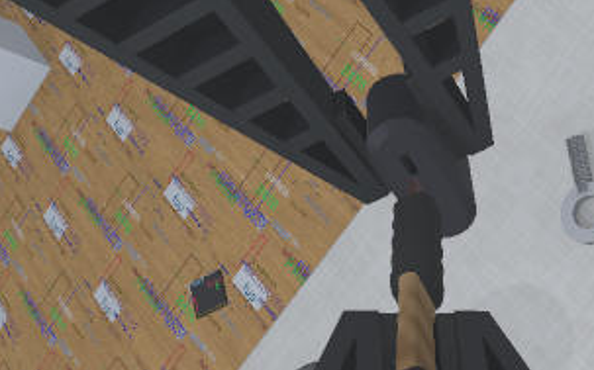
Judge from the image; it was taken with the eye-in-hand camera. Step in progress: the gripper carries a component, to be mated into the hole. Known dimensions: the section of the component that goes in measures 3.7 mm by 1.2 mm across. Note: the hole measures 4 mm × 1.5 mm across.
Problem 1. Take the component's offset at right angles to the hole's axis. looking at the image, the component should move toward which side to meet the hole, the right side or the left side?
the left side
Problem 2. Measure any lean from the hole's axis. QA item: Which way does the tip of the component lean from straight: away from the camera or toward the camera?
The tip leans 8° away from the camera.
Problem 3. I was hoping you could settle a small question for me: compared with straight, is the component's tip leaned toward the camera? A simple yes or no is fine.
No
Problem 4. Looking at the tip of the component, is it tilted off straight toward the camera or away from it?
Away
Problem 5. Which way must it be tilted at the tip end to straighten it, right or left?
left
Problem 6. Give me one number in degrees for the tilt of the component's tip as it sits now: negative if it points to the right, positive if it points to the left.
-2°
